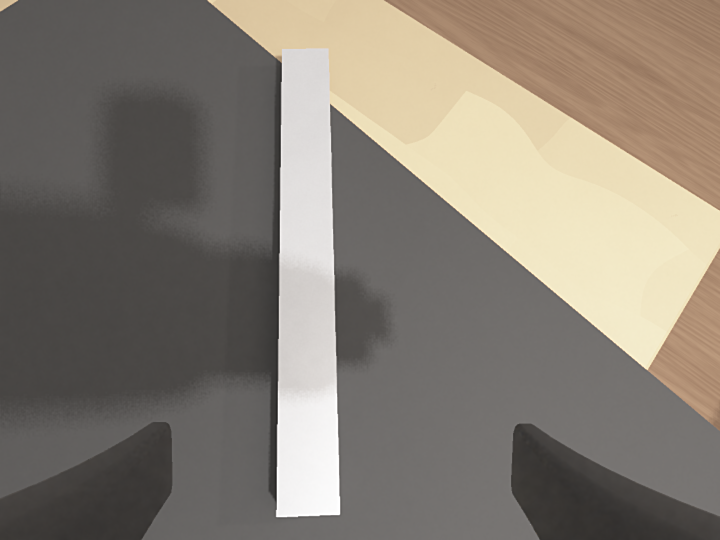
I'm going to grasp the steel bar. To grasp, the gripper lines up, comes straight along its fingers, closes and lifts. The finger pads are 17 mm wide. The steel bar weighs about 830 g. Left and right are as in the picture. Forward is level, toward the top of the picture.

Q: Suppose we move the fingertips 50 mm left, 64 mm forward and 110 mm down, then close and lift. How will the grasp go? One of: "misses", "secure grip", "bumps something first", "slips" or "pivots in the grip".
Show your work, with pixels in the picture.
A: Open fingertips: [151, 306] and [316, 308]
Their height above the table: 10 mm
Way in: a finger hits the steel bar at [316, 328].
Answer: bumps something first

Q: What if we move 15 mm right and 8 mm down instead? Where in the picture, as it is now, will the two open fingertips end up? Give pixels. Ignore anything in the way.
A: [247, 457] and [563, 458]

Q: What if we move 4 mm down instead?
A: [177, 457] and [506, 458]

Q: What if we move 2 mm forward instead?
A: [173, 446] and [511, 447]

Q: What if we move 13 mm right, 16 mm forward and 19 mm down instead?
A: [252, 391] and [534, 393]

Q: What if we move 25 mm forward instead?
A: [184, 343] and [501, 346]

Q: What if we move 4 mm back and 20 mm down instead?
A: [194, 475] and [489, 476]

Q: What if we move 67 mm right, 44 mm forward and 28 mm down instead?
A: [446, 300] and [692, 303]
